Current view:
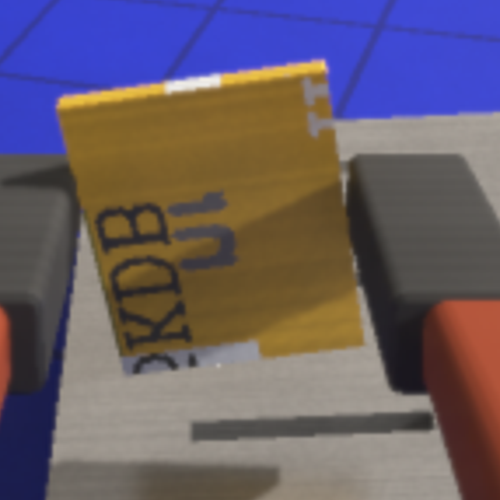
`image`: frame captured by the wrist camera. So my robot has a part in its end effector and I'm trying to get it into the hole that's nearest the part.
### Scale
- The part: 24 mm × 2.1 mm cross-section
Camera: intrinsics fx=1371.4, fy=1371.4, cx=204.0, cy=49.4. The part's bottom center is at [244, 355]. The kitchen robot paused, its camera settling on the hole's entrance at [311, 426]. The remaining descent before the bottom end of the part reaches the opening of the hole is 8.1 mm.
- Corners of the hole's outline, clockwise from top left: [190, 421], [432, 410], [436, 430], [189, 441]
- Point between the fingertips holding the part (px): [213, 193]
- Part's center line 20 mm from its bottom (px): [211, 193]
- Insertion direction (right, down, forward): [0.06, 0.86, 0.50]
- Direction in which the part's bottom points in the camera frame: [0.16, 0.86, 0.49]
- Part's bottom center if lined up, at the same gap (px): [309, 365]
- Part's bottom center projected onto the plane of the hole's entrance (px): [247, 415]
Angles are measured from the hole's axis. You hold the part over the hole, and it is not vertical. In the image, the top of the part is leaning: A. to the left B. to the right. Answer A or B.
A
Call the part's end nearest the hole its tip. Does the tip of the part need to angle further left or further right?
Further left
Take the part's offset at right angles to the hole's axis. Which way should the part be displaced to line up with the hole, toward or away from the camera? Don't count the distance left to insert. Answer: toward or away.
toward
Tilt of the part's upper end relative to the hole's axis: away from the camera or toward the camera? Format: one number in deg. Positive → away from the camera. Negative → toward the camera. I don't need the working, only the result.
0
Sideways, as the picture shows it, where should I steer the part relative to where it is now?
Further right
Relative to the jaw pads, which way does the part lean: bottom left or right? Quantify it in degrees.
Right, 9°
